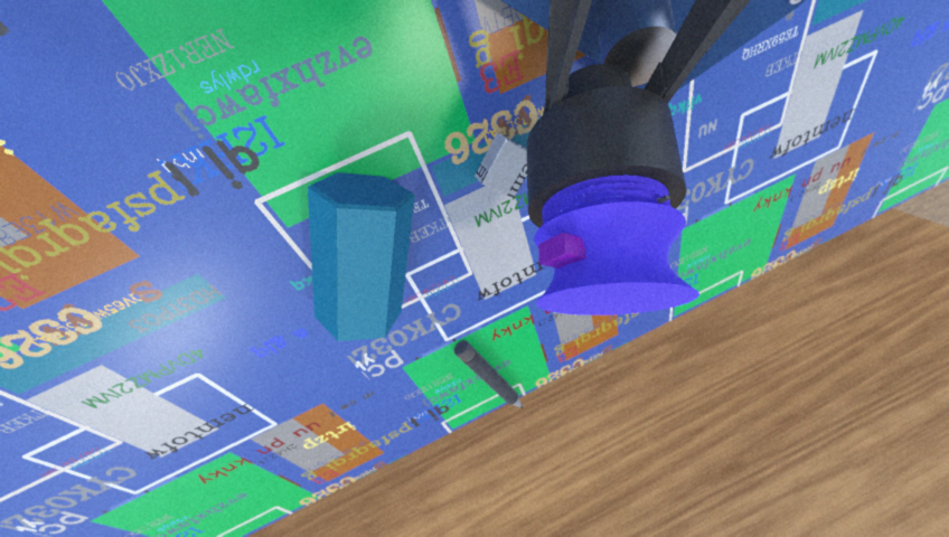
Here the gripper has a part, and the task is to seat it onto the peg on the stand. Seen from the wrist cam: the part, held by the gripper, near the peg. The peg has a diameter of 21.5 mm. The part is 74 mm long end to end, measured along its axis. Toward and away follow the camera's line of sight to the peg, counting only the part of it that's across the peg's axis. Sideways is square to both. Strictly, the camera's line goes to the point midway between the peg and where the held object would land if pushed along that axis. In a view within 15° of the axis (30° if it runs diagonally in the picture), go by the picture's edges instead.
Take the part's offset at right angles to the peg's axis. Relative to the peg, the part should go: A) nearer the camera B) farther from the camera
A
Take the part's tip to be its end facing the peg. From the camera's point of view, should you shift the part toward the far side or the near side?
The near side
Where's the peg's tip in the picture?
[639, 59]
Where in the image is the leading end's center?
[590, 96]
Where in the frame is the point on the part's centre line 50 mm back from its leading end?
[603, 225]
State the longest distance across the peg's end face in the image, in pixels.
83 px
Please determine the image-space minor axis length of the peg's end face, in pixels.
51 px
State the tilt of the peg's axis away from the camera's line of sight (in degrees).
45 degrees
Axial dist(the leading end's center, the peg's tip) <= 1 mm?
yes
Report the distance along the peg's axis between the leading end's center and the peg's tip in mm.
0 mm
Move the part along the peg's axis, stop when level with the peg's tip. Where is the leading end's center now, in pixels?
[590, 95]
